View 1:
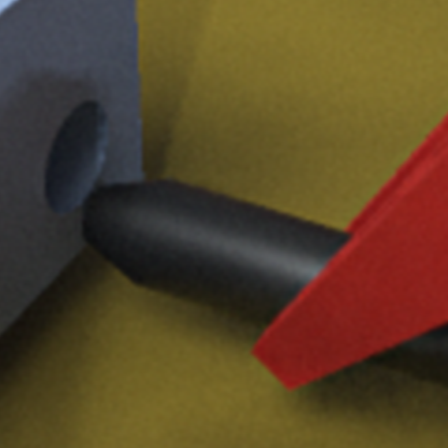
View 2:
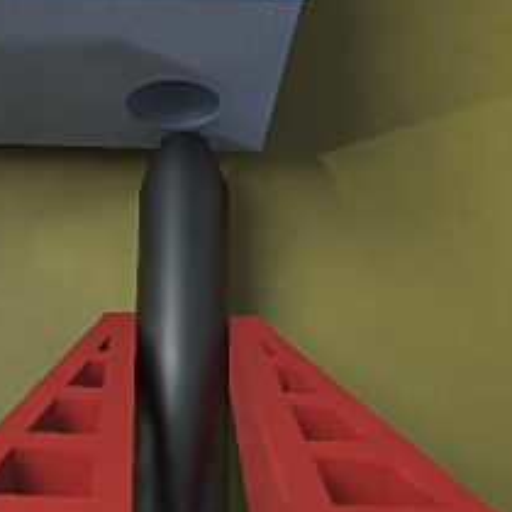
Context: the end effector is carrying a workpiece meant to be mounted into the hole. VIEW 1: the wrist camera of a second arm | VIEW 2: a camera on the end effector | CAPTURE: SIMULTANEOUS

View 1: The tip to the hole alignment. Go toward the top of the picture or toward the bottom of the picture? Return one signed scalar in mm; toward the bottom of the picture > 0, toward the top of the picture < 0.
-5.5
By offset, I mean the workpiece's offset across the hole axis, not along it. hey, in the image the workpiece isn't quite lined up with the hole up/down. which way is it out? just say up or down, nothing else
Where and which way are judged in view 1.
down
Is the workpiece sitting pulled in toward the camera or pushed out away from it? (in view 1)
Pushed out away from the camera, 7.8 mm.
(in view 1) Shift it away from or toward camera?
Toward
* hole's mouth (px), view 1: (77, 156)
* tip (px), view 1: (98, 213)
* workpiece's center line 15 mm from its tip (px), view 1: (209, 249)
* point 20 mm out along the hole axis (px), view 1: (230, 203)
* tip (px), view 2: (184, 142)
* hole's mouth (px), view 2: (173, 105)
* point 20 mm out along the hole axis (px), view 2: (170, 236)
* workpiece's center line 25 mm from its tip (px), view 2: (182, 301)
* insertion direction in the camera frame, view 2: [0.04, -0.93, 0.37]
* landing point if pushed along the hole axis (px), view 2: (184, 136)
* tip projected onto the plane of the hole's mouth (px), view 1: (90, 211)
